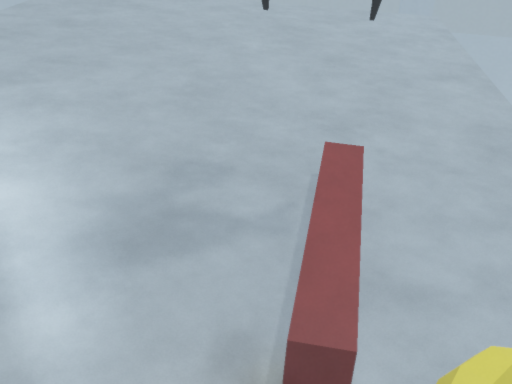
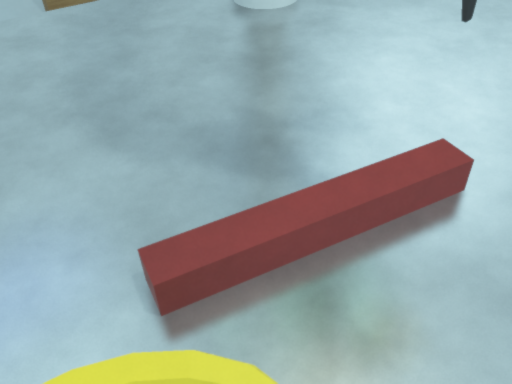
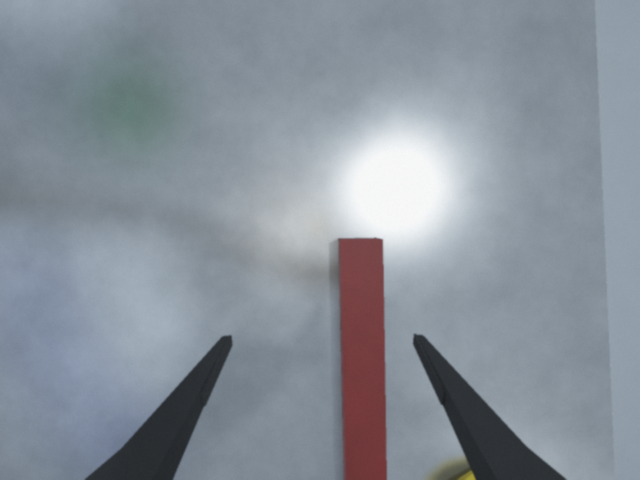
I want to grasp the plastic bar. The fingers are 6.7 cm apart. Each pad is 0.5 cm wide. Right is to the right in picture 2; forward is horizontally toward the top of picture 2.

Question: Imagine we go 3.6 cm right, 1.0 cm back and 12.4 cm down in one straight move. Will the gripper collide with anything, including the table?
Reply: No.
